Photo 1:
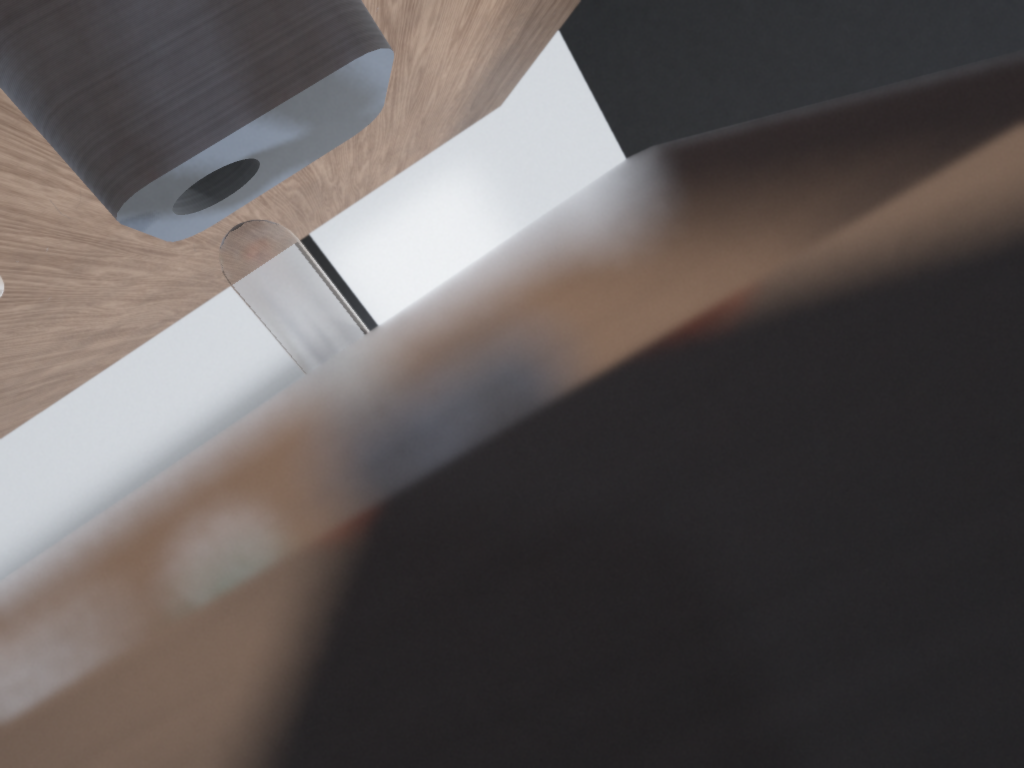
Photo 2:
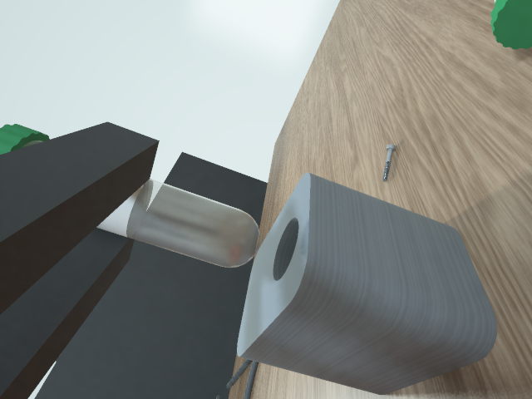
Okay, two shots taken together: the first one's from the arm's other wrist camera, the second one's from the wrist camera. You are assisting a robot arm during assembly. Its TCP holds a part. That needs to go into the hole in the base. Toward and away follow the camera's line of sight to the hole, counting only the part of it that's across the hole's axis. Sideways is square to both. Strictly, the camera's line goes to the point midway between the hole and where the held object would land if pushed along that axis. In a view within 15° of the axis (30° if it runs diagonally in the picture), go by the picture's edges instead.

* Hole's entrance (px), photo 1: (217, 187)
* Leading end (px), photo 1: (236, 226)
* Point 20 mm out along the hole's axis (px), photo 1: (271, 254)
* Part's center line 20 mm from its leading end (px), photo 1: (290, 293)
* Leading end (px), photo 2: (257, 246)
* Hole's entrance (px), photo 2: (285, 248)
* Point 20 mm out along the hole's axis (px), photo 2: (235, 231)
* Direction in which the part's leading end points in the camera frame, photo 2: [0.93, 0.33, 0.15]
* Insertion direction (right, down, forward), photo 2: [0.93, 0.33, 0.15]
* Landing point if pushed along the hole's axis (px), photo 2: (286, 255)
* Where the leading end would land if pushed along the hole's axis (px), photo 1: (205, 187)
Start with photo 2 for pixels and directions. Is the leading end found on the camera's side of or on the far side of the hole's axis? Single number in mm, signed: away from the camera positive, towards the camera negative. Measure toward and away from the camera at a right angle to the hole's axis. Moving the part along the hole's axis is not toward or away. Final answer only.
-4.8
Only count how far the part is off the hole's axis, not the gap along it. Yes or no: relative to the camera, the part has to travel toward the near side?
No
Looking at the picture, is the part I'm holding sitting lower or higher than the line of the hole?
lower
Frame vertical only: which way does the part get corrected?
Toward the top
